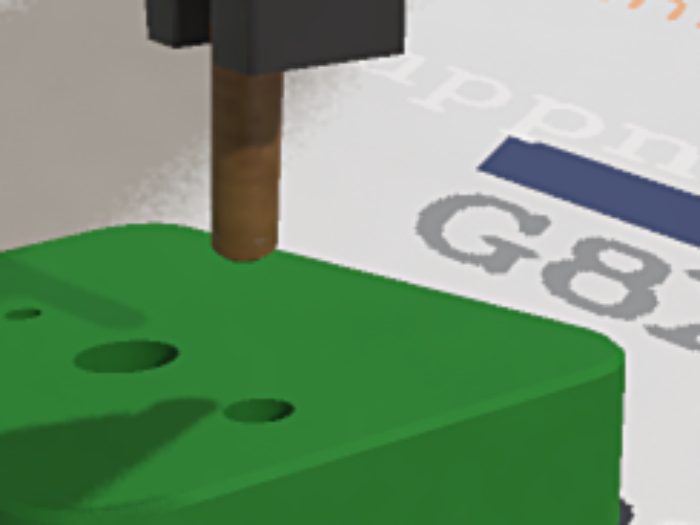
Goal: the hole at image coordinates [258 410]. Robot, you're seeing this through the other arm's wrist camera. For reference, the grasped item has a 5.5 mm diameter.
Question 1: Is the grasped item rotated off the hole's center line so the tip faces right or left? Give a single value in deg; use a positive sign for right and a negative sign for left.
-3
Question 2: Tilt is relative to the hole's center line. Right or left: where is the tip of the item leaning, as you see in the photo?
left
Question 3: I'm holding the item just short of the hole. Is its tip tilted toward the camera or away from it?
Away from the camera.
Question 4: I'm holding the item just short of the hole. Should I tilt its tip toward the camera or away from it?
Toward the camera.
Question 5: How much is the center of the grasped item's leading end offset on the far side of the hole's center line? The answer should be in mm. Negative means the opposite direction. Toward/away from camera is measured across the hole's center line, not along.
7
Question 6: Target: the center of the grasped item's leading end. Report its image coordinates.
(244, 249)
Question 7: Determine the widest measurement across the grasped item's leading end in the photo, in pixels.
49 px
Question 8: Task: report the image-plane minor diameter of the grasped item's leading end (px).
26 px
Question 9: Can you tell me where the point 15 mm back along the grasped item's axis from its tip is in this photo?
(247, 85)
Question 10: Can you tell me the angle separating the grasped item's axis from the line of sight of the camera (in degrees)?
57 deg
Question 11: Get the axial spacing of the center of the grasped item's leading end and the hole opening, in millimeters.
12 mm
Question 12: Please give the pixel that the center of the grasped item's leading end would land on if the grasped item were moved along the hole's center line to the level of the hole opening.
(250, 381)
